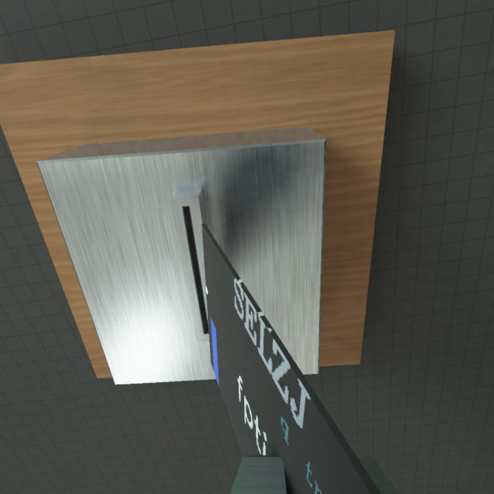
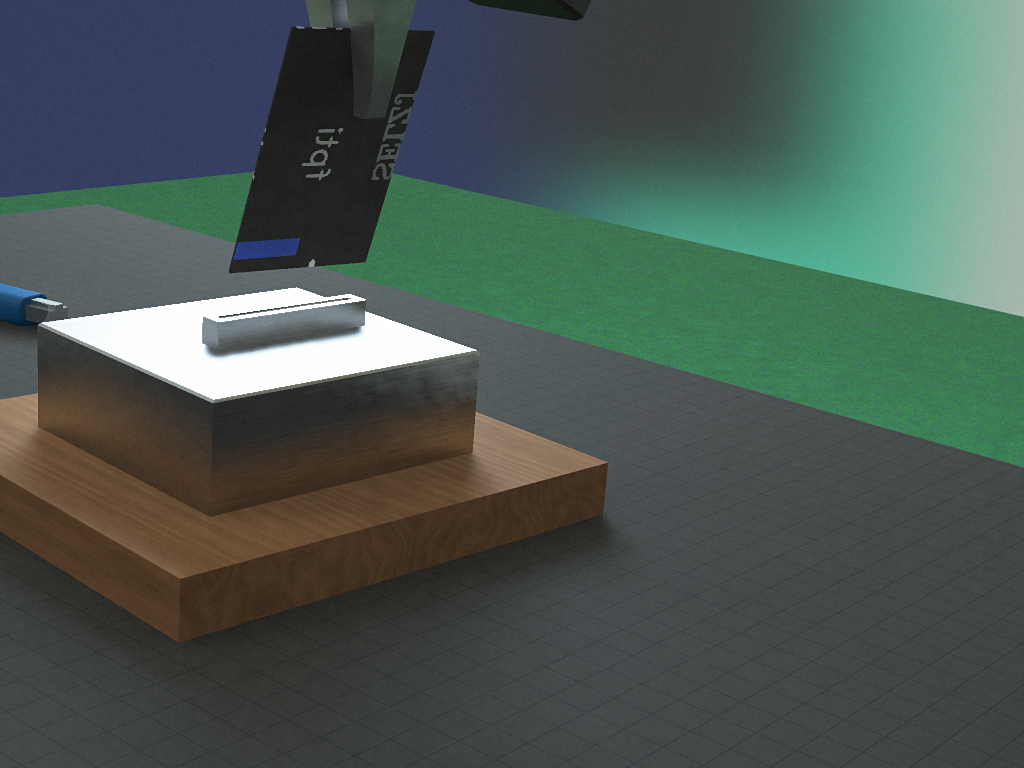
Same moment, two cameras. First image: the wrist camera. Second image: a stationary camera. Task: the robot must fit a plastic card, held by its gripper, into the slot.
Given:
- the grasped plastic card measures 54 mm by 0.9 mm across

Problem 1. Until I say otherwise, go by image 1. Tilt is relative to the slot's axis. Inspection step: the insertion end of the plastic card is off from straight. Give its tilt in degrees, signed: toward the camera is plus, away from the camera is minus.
-6°

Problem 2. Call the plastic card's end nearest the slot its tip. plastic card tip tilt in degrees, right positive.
-18

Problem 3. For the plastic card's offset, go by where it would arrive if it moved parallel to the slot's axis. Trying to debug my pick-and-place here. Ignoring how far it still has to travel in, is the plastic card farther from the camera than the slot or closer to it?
Closer

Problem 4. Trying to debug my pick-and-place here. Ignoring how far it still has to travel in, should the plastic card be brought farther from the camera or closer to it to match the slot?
Farther

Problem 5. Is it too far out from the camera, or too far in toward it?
Too far in toward the camera, 2 mm.

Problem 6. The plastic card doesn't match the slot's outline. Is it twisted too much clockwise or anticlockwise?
clockwise

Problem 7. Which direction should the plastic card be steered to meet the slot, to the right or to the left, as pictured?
It should be steered to the left.

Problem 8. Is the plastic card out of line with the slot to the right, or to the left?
right
